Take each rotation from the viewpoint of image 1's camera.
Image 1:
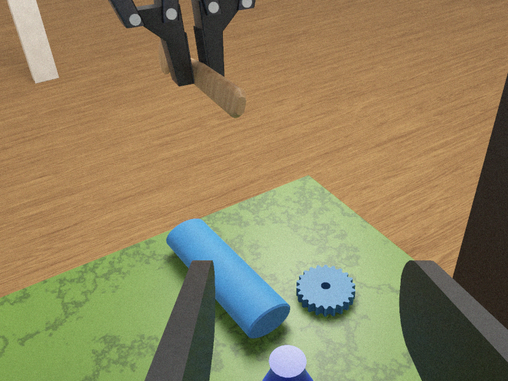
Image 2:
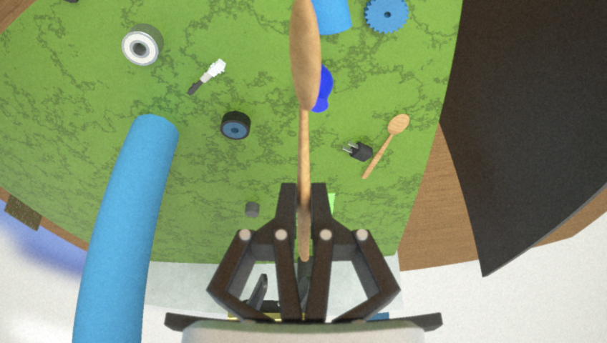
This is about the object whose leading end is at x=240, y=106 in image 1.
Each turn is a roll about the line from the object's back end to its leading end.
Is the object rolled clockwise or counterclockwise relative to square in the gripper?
Clockwise
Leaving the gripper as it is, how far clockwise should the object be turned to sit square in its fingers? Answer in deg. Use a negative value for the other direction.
-18
